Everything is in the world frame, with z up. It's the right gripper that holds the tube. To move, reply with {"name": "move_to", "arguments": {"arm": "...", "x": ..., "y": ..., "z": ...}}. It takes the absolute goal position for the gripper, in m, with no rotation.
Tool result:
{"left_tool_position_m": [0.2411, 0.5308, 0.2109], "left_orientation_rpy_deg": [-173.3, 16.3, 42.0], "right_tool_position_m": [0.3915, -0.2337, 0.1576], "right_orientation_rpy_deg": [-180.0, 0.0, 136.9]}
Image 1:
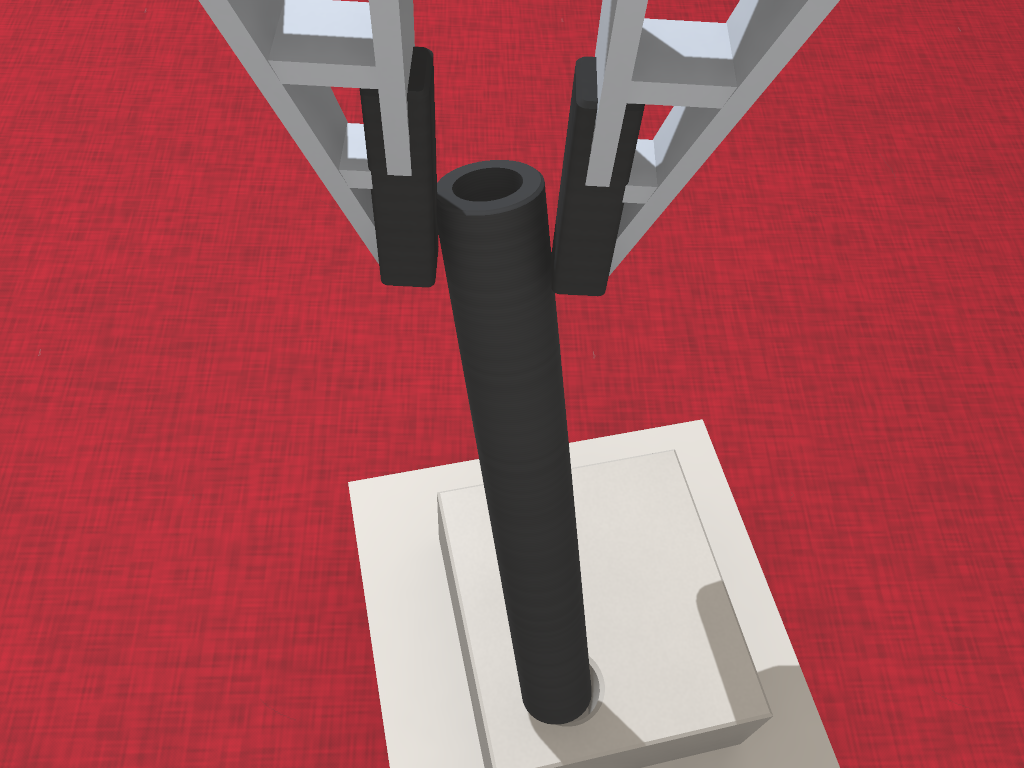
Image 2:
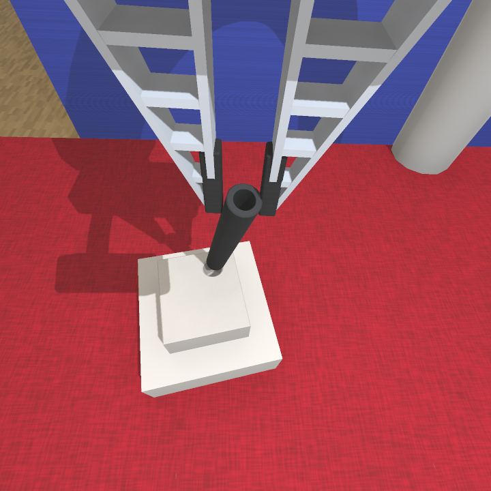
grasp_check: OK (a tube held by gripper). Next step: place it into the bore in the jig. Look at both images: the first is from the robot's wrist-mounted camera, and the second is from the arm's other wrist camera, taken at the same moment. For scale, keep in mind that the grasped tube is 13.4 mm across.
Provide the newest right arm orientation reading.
[-180.0, 0.0, 136.9]
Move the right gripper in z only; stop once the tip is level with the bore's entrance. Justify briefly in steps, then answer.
Now at [0.3915, -0.2337, 0.1576]
Move by [0.0000, 0.0000, -0.0047]
x: 0.3915 + 0.0000 = 0.3915
y: -0.2337 + 0.0000 = -0.2337
z: 0.1576 - 0.0047 = 0.1529
Final answer: {"name": "move_to", "arguments": {"arm": "right", "x": 0.3915, "y": -0.2337, "z": 0.1529}}
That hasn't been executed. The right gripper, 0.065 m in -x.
{"name": "move_to", "arguments": {"arm": "right", "x": 0.3265, "y": -0.2337, "z": 0.1576}}
